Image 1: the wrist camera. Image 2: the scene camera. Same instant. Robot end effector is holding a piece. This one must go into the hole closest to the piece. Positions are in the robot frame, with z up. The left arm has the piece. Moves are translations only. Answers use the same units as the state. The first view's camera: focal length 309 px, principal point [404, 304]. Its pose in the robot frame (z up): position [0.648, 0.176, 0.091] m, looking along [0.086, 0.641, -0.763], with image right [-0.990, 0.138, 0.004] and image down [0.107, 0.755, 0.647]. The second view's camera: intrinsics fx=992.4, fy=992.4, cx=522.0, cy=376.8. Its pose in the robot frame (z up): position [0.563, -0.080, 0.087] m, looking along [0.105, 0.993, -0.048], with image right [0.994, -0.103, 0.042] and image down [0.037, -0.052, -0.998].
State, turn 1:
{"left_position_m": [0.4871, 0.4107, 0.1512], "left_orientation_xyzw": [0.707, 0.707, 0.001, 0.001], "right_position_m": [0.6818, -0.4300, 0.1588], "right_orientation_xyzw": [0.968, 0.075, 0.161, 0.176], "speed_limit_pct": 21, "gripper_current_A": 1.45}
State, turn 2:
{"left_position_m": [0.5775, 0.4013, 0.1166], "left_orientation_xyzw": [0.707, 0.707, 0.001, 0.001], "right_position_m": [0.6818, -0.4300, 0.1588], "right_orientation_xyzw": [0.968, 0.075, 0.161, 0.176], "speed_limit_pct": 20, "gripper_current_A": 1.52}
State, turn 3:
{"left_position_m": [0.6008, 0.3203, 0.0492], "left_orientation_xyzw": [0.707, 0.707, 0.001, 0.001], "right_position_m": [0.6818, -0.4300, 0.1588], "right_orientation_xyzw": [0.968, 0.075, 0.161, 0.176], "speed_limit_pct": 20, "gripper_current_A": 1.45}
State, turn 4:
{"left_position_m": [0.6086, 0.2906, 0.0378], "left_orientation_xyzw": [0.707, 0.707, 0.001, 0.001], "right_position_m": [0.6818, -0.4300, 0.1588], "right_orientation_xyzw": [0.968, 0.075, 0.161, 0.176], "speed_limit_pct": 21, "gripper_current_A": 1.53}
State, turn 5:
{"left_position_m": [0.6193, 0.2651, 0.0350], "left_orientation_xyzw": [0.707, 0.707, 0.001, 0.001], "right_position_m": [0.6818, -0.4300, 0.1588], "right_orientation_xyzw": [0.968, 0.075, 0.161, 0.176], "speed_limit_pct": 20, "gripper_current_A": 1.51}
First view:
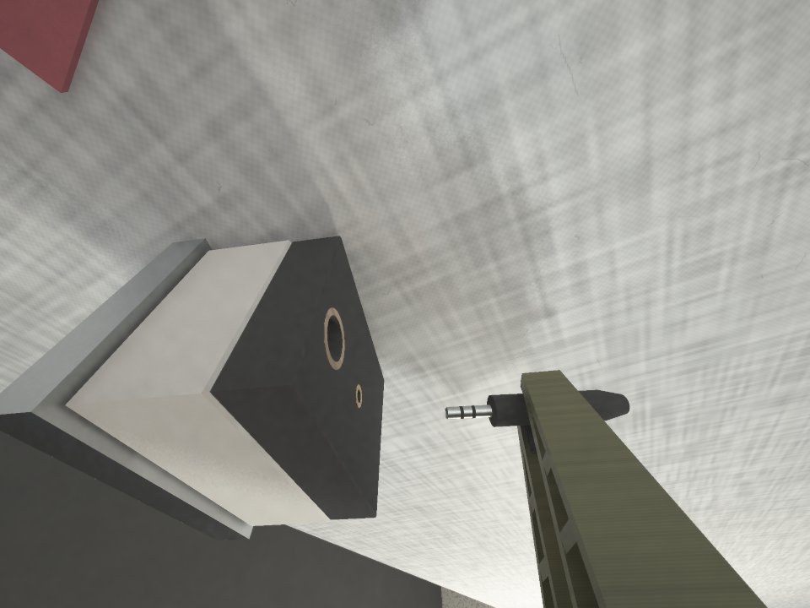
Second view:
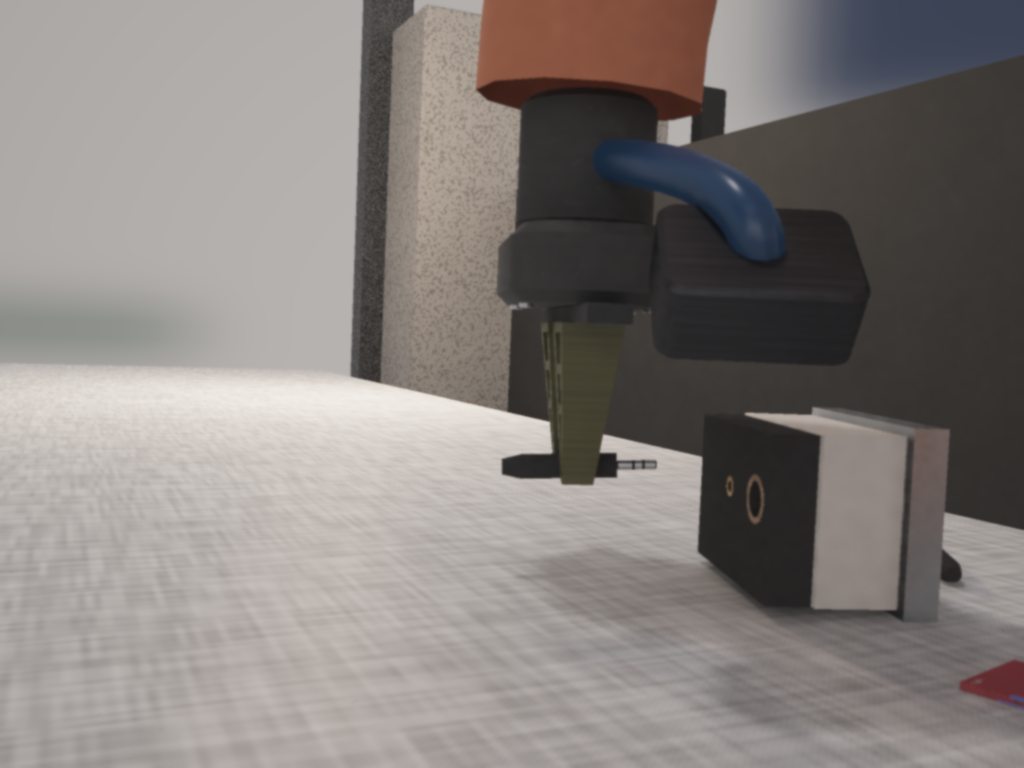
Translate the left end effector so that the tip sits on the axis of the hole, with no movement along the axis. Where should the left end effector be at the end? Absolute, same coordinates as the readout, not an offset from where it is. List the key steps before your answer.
Now at [0.6193, 0.2651, 0.0350]
Move by [0.0000, -0.0025, -0.0066]
x: 0.6193 + 0.0000 = 0.6193
y: 0.2651 - 0.0025 = 0.2626
z: 0.0350 - 0.0066 = 0.0284
Final answer: [0.6193, 0.2626, 0.0284]
